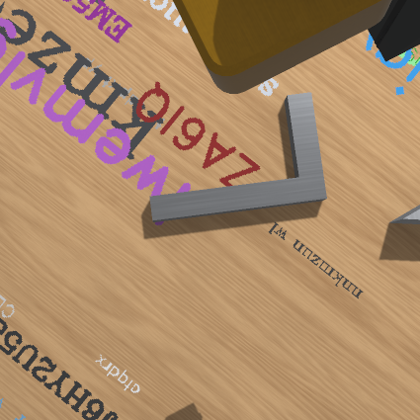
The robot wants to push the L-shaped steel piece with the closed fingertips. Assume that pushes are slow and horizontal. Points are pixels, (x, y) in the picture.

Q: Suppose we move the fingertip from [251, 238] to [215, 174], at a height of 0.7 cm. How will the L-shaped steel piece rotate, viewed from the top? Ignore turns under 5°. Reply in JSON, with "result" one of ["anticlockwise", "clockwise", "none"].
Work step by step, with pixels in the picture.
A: In the picture, it goes mostly up.
The center of mass is at [258, 178].
The push's line passes left of the center of mass.
Pushing up, left of the center of mass, turns it clockwise.
Answer: {"result": "clockwise"}
